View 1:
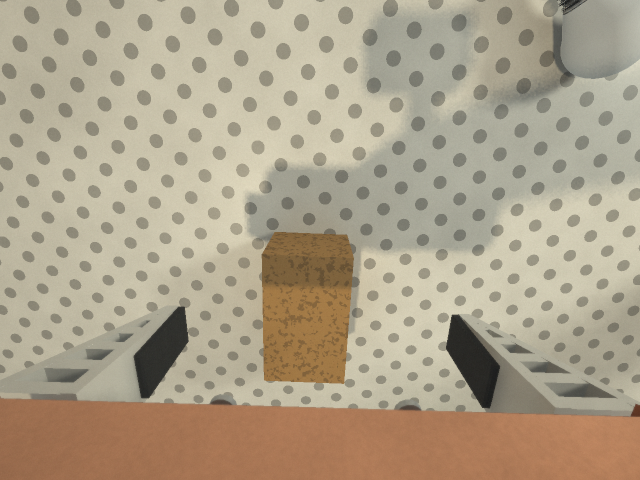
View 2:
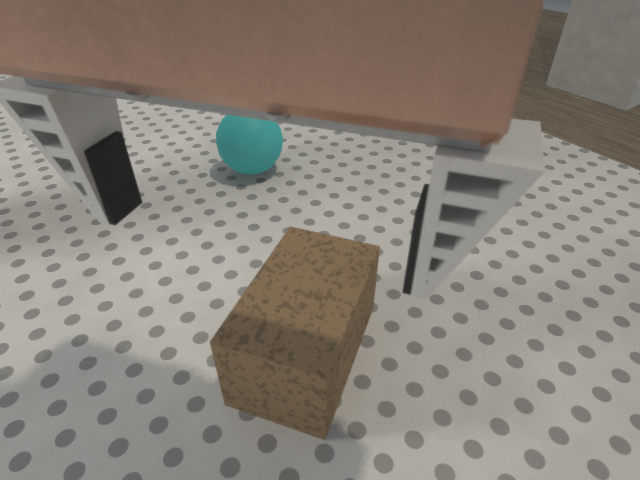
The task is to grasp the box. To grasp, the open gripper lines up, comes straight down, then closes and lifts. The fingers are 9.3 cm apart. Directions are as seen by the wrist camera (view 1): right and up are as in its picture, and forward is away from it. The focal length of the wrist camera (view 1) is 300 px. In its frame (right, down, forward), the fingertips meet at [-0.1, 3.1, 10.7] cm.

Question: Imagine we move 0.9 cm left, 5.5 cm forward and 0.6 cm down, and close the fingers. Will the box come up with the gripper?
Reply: Yes
